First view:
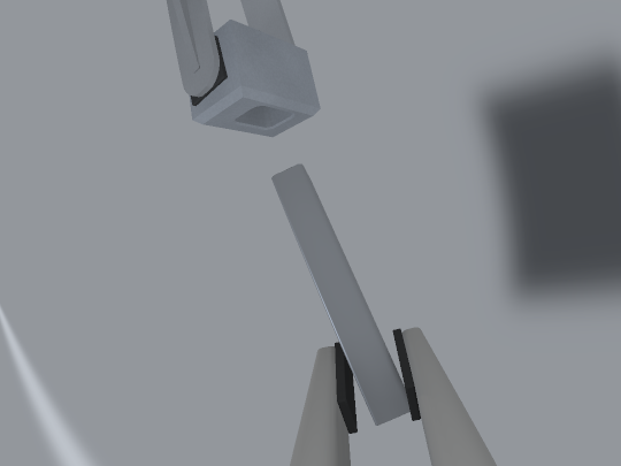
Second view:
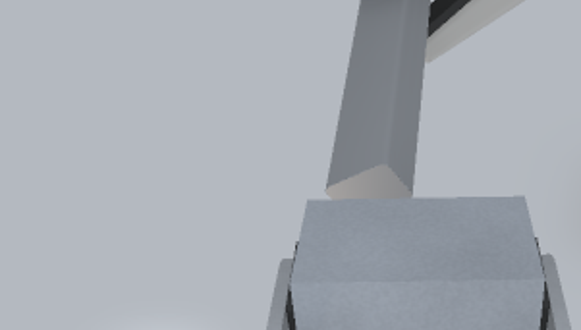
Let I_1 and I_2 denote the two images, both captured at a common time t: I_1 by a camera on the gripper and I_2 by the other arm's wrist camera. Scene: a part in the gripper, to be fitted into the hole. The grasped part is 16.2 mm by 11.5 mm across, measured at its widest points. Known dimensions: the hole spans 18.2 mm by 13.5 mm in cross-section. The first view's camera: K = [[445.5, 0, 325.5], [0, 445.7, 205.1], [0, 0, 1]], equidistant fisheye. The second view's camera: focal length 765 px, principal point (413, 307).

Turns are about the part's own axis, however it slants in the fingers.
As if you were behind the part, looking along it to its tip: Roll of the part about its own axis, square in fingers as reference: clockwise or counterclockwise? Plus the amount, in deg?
Counterclockwise, 1°
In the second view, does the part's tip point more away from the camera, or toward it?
Toward
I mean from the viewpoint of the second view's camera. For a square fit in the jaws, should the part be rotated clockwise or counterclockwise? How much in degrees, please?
Counterclockwise, 1°
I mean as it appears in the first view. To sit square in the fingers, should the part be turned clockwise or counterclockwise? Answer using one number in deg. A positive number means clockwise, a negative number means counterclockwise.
1
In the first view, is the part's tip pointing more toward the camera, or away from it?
Away
